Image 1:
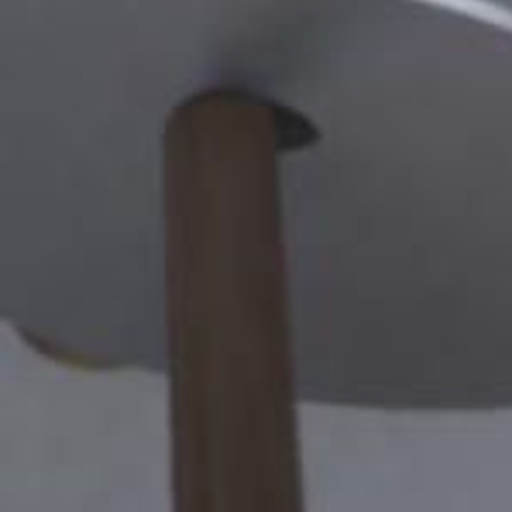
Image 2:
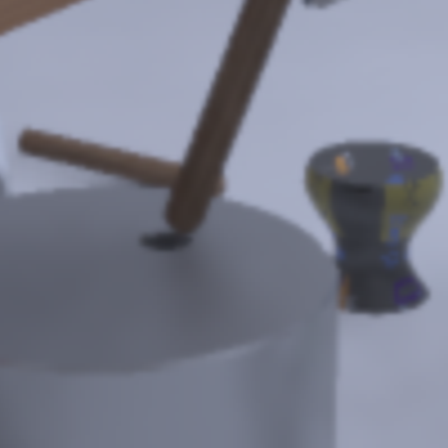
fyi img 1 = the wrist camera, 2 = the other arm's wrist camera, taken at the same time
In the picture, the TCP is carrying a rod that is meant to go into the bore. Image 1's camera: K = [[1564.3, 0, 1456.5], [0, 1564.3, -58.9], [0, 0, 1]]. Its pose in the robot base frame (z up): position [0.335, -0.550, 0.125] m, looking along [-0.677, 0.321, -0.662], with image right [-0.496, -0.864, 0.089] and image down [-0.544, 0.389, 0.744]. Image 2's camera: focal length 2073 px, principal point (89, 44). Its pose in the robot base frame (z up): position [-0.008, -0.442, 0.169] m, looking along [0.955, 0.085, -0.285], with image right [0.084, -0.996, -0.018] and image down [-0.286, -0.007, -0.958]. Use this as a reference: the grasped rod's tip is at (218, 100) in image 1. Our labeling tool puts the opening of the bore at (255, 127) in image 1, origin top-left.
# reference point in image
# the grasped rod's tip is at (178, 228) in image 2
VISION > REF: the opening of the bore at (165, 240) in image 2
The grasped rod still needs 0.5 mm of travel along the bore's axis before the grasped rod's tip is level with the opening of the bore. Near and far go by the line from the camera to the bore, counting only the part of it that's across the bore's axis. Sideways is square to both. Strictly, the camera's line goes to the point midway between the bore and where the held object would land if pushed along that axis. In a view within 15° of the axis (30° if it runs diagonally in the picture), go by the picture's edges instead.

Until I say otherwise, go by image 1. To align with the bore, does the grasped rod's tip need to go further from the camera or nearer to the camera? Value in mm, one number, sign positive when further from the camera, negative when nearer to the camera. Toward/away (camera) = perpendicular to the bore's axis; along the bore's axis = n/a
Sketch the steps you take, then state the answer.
Image 1: tip at (218, 100), bore at (255, 127)
Image 2: tip at (178, 228), bore at (165, 240)
Let g be the gap along the axis, d the offset away from image 1's camera, and s the offset to the right in image 1
s ≈ -2.9 mm
In image 1 it looks -1.2 mm out along the axis: 0.86 g + 0.51 d + 0.01 s = -1.2
In image 2 it looks 2.2 mm across the axis (right is positive): -0.96 d + 0.27 s = 2.2
Solving: g = 0.5 mm, d = -3.1 mm
So: 3.1
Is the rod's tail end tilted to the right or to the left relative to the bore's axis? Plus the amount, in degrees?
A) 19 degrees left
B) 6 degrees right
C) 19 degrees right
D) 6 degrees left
C
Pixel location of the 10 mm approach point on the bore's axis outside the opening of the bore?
(197, 240)
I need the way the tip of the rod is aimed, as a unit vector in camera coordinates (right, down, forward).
[-0.47, -0.69, 0.55]
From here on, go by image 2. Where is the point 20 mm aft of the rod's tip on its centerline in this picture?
(217, 128)
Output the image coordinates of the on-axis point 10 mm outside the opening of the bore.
(164, 179)
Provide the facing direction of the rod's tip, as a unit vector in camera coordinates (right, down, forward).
[-0.28, 0.81, 0.52]
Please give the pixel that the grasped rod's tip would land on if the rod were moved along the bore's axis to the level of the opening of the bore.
(178, 231)
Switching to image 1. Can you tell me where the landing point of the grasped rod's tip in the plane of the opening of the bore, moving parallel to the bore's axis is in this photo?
(220, 94)
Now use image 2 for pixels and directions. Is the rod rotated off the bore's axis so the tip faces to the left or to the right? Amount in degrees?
18 degrees left
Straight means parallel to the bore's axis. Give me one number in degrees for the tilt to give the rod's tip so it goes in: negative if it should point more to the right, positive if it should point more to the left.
-18°
